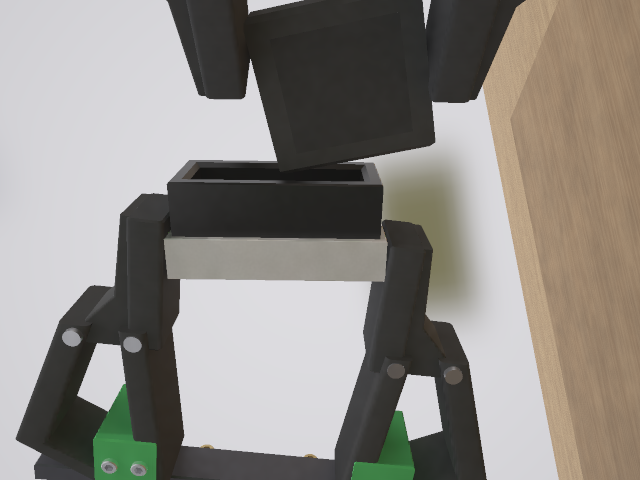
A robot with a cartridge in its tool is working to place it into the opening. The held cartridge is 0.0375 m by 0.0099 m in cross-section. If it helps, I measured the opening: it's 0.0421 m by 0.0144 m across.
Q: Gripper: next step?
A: Tilt the cartridge's back end 12 deg to the right and 10 deg away from the viewer, pivoting on its leading end. Move the cartridge 19.1 mm to the left. Then push it straight in.

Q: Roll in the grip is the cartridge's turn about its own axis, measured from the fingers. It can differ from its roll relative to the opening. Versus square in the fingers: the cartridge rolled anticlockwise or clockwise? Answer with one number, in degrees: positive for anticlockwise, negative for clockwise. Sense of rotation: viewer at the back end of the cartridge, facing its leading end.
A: +1
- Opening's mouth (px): (278, 171)
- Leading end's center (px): (356, 154)
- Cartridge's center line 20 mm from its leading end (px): (341, 73)
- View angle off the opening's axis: 75 deg
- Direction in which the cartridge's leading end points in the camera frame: [0.20, 0.84, 0.51]
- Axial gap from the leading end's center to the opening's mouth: 4.4 mm
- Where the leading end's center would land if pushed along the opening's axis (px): (355, 171)
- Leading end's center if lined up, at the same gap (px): (278, 153)
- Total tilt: 15 deg
